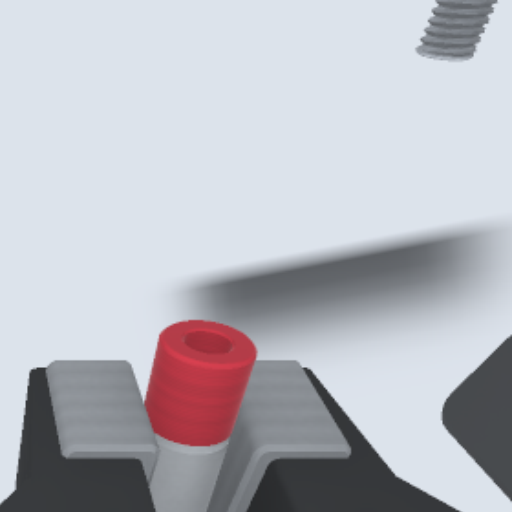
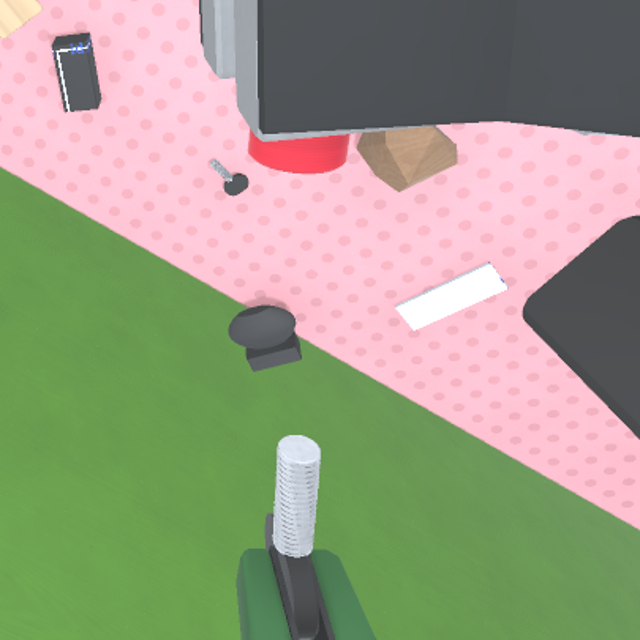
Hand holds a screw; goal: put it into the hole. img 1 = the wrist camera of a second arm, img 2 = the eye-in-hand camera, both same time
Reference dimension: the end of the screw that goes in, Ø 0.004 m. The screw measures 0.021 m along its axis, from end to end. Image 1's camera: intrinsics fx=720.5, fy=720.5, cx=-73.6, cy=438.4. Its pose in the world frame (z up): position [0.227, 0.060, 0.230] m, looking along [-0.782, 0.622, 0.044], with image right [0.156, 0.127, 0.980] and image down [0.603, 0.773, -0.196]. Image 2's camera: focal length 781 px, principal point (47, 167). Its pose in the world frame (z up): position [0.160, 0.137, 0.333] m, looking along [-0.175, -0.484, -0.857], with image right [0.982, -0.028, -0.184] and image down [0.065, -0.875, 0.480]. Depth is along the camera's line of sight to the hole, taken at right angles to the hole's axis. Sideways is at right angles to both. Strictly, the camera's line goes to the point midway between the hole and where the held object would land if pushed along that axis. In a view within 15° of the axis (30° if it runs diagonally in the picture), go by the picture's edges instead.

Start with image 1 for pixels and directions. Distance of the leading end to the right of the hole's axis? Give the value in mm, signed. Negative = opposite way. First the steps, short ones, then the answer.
Leading end at (443, 54), hole at (208, 340)
Gap along the axis ≈ 25.0 mm
Pushed straight in, it lands at (331, 340)
Its miss has a component of 117.4 px to the right
Scale that way ≈ 11.1 px/mm
Offset = 117.4 / 11.1 = 10.6 mm
Answer: 10.6
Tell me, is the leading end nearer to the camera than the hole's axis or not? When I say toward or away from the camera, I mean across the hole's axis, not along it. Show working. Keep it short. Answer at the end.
Image 1: leading end at (443, 54), hole at (208, 340)
Image 2: leading end at (299, 447), hole at (295, 157)
Let g be the gap along the axis, d the offset away from image 1's camera, and s the offset to the right in image 1
s ≈ 10.6 mm
In image 1 it looks 24.4 mm out along the axis: 0.89 g + 0.46 d - 0.04 s = 24.4
In image 2 it looks 3.5 mm across the axis (right is positive): -0.7 d + 0.71 s = 3.5
Solving: g = 24.9 mm, d = 5.8 mm
Answer: No
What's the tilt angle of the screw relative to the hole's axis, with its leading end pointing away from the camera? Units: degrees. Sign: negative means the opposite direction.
3
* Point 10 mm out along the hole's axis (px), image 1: (235, 242)
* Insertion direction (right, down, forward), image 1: [0.00, 0.79, 0.61]
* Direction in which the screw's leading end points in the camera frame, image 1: [0.00, 0.75, 0.66]
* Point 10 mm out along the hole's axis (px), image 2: (284, 248)
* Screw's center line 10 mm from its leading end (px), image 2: (293, 527)
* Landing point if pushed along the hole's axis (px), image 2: (333, 209)
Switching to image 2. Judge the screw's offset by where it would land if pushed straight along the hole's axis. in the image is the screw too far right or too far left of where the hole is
too far right
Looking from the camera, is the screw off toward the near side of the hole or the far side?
Near side
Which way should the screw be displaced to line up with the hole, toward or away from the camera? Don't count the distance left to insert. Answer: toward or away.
away
